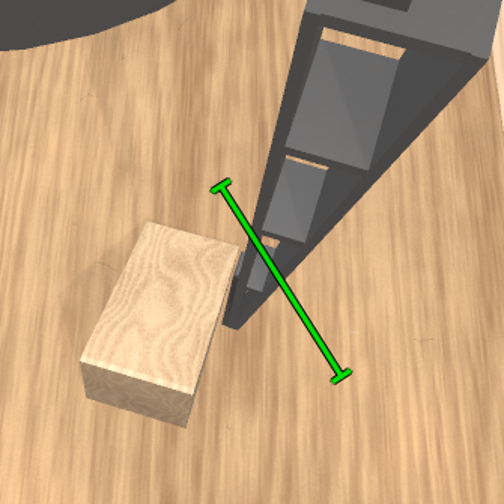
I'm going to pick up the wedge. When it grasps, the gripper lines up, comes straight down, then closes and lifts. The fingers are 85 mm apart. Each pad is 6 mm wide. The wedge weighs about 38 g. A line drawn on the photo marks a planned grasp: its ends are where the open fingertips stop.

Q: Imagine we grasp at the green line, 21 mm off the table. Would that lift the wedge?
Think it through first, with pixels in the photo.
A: Open fingertips: [221, 186] and [341, 376]
Way in: clear.
Between the pads: nothing. They close 16 mm short of it.
Answer: No.
